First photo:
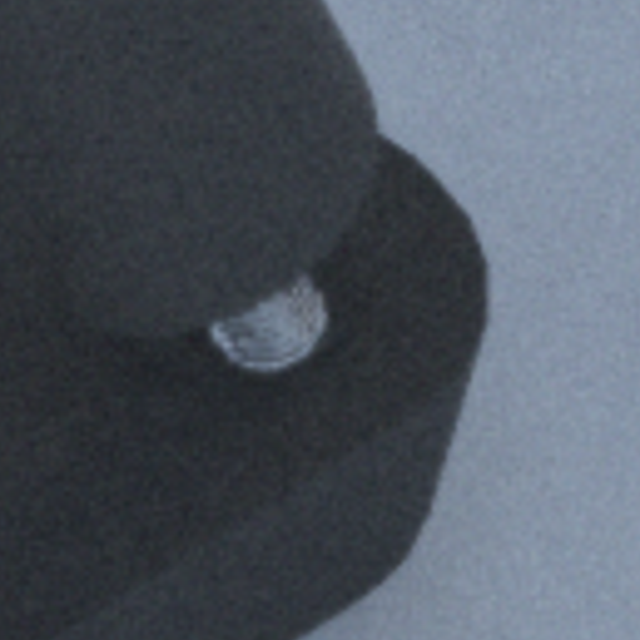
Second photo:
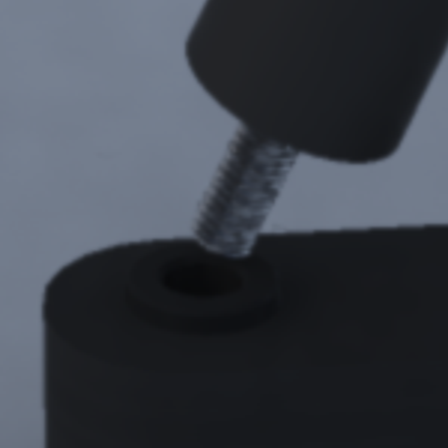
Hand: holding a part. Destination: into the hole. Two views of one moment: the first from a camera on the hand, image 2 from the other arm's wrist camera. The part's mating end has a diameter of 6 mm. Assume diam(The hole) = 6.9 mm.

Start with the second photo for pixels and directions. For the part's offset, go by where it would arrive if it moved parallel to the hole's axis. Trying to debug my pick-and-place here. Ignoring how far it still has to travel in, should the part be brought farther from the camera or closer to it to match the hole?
Closer

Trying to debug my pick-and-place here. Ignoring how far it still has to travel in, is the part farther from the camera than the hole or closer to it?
Farther

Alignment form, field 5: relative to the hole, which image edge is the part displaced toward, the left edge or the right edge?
Right edge

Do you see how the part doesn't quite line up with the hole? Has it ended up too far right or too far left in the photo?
It's ended up too far right.

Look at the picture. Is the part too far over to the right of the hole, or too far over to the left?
right

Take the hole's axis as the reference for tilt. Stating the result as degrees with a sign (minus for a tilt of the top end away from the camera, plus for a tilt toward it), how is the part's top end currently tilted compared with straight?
+8°

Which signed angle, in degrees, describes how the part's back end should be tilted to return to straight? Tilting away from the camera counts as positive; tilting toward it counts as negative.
+8°

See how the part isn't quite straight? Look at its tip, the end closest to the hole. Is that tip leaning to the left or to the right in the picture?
Left
